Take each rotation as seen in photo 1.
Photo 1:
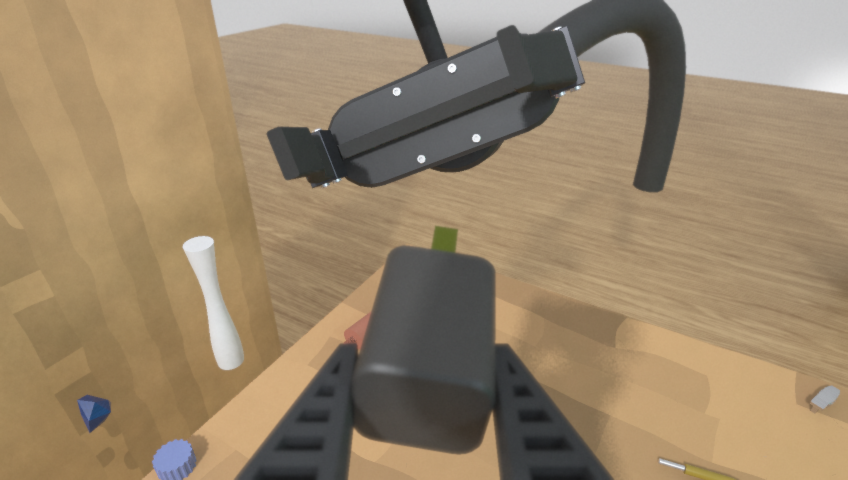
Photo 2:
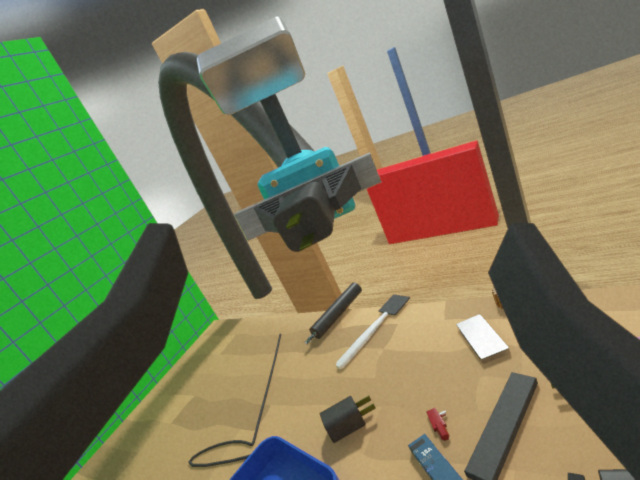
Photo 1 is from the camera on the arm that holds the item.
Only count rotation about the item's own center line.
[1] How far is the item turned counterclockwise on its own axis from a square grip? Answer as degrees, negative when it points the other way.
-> -6
